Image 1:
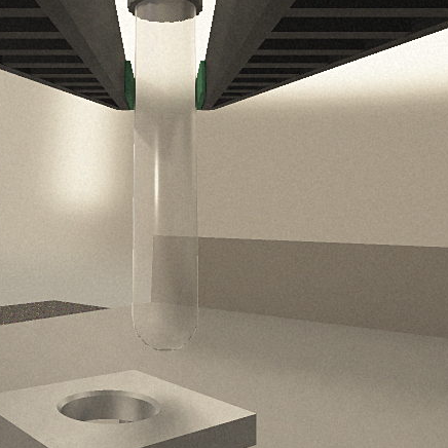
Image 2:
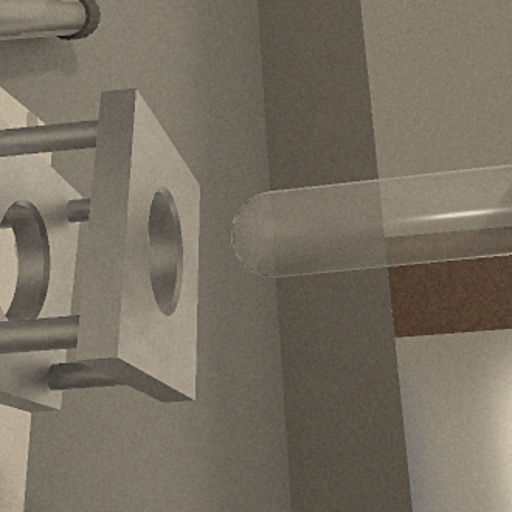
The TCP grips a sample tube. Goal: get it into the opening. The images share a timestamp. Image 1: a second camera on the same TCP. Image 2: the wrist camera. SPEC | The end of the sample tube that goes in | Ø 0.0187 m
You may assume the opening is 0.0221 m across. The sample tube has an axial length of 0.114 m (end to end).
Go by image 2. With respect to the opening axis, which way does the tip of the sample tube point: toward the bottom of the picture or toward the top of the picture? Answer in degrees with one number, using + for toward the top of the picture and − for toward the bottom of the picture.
-0.9
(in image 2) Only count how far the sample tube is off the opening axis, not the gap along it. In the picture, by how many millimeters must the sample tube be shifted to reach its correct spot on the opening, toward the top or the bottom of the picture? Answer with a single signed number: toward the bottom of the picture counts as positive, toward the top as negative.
+1.2 mm
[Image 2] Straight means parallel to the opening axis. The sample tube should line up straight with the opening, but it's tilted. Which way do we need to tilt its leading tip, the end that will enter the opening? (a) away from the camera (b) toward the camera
b
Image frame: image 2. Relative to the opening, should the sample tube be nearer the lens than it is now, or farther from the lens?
Nearer
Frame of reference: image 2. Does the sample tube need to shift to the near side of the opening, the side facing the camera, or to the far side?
near
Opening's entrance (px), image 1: (109, 405)
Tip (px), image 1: (165, 350)
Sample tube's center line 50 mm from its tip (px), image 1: (165, 170)
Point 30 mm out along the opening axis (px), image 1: (116, 271)
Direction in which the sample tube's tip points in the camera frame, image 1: [0.00, 0.99, -0.16]
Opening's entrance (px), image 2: (166, 250)
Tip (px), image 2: (233, 238)
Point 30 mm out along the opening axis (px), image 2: (324, 236)
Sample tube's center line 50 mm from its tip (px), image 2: (460, 214)
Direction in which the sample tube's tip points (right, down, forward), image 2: [-0.98, 0.13, 0.12]
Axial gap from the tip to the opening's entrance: 7.6 mm
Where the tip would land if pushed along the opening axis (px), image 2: (199, 241)
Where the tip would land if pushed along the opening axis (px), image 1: (164, 379)
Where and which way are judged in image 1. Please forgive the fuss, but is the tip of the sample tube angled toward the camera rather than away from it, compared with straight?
No
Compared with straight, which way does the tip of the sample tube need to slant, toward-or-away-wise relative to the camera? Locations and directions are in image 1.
Toward the camera
